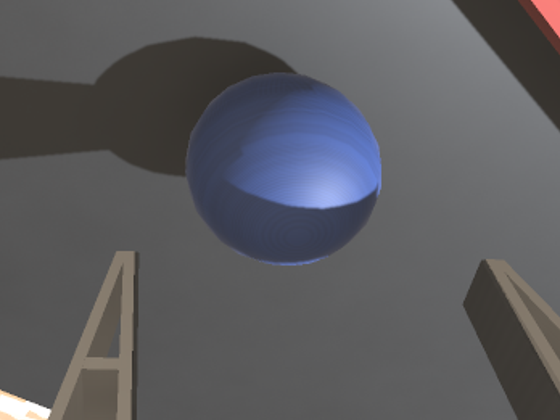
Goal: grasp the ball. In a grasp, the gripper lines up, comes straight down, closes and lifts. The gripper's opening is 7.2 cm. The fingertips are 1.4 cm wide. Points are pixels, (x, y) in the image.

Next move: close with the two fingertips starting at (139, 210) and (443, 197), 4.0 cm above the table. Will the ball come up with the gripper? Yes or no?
Yes
